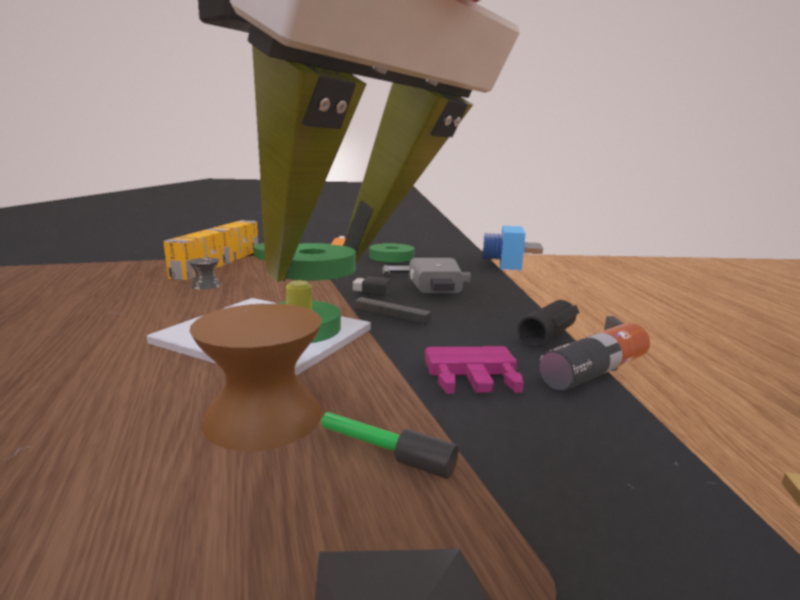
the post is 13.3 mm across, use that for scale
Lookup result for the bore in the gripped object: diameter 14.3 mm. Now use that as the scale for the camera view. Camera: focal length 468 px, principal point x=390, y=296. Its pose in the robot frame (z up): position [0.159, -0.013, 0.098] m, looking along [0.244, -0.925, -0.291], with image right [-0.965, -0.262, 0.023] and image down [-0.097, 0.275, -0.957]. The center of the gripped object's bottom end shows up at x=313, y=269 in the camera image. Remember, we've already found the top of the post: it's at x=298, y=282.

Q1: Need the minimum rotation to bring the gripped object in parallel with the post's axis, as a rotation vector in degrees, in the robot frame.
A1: [0, 0, 0]

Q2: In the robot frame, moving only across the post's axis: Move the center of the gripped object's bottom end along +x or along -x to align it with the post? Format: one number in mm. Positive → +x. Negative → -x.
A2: 8.5

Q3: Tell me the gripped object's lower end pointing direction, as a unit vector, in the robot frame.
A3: [0.00, 0.00, -1.00]

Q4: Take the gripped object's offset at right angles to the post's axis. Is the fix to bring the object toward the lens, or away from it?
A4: Away from the lens, 3.8 mm.

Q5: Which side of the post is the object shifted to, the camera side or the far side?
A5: The camera side, 3.8 mm.

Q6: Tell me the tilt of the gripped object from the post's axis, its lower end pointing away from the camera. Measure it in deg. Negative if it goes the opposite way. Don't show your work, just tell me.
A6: 0
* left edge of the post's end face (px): x=289, y=283
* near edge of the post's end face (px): x=298, y=285
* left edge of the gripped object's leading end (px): x=269, y=270
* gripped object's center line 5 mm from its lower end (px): x=312, y=260
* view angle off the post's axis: 75 degrees
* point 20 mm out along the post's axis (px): x=297, y=245
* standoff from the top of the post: 7.8 mm
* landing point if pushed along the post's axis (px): x=313, y=284
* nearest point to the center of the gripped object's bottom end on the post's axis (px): x=298, y=268
